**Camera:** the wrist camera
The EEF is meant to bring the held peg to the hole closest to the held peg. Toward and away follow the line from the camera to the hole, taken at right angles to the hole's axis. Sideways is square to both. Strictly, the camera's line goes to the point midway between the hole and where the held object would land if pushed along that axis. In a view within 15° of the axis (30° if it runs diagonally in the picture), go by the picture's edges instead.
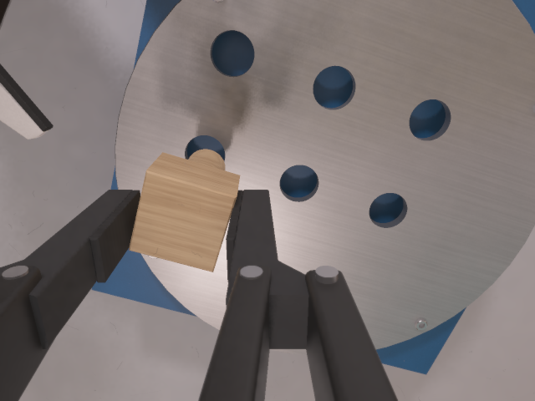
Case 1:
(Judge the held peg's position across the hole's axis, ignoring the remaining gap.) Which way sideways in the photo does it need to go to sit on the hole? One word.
left
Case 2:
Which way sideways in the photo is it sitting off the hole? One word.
right
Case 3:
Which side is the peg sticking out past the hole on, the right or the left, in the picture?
right
